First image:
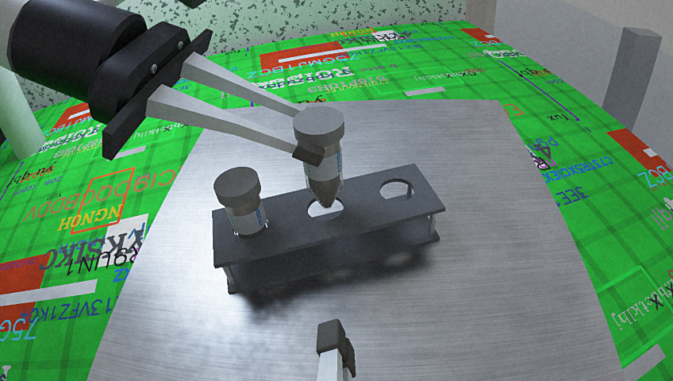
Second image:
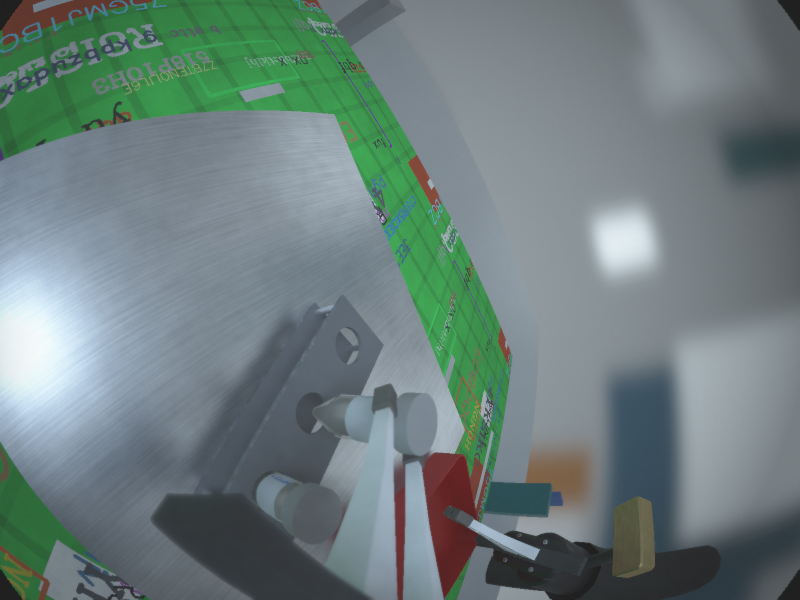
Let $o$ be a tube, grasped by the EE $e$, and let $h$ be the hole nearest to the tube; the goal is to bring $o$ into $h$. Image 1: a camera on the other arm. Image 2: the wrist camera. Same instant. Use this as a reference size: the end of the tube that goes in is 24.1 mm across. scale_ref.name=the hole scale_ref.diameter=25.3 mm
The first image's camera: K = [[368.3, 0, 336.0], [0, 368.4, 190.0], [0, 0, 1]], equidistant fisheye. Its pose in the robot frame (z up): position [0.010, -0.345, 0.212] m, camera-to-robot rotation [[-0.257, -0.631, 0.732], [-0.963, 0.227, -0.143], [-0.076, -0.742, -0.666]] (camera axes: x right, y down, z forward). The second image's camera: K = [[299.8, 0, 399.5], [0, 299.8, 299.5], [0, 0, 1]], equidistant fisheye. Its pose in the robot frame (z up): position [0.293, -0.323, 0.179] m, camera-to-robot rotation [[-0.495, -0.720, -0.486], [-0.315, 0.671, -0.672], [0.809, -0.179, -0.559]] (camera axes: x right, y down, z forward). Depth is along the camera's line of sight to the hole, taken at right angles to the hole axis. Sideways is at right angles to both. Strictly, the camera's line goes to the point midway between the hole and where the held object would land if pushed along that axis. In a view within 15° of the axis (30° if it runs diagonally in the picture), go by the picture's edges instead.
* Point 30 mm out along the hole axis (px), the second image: [348, 418]
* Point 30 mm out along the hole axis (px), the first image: [320, 173]
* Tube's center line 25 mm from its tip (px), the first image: [324, 179]
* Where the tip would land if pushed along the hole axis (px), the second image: [314, 412]
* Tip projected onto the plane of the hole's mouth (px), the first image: [327, 207]
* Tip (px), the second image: [316, 412]
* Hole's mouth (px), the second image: [313, 413]
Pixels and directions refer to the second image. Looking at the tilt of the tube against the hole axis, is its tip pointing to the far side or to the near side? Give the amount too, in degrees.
Near side, 3.1°
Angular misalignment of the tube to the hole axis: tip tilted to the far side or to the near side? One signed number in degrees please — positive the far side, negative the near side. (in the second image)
-3.1
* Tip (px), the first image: [327, 205]
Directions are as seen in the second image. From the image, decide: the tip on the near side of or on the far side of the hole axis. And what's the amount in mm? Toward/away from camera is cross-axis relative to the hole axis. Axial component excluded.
Far side, 1 mm
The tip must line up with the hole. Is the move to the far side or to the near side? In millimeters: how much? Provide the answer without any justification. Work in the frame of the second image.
Near side, 1 mm
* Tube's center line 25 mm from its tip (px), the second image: [346, 416]
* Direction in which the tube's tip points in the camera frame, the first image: [0.05, 0.71, 0.70]
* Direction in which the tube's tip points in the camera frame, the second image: [-0.84, 0.15, 0.52]
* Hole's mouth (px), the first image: [325, 207]
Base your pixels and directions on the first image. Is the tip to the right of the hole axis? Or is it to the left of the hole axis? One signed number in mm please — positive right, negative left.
+1
